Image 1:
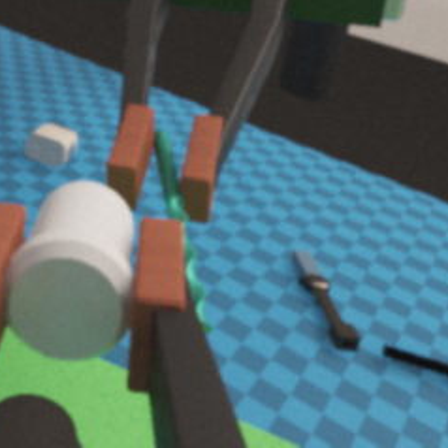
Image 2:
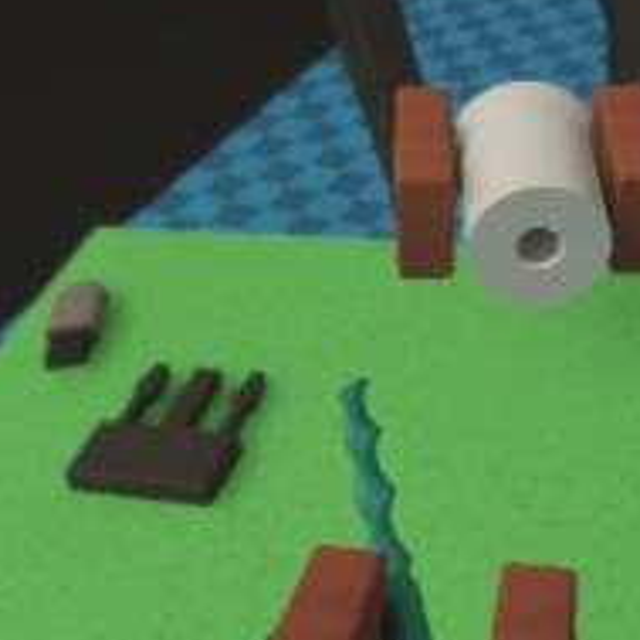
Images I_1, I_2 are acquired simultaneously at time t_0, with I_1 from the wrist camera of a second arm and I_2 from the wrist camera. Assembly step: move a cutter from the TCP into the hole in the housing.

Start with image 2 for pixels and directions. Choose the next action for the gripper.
Swing the cutter's tail end 9 degrees left and 9 degrees away from the camera, pivoting on its leading end. Shift the cutter 23.2 mm right and 18.2 mm toward the camera. Then slide it straight in.
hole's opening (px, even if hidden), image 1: (85, 226)
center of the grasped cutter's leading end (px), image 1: (202, 326)
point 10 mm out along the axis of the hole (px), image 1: (91, 200)
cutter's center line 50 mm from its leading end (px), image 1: (167, 170)
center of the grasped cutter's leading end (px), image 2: (353, 388)
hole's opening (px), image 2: (539, 247)
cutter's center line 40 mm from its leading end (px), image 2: (402, 615)
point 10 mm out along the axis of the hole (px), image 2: (548, 300)
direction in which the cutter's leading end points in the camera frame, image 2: [-0.22, -0.39, 0.89]
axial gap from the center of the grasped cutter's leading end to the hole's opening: 2.4 mm
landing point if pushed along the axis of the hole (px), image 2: (353, 375)
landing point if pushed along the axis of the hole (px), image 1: (202, 335)

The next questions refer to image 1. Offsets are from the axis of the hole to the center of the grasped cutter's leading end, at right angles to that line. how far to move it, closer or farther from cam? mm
closer, 19.2 mm

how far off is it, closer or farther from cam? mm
farther, 19.2 mm
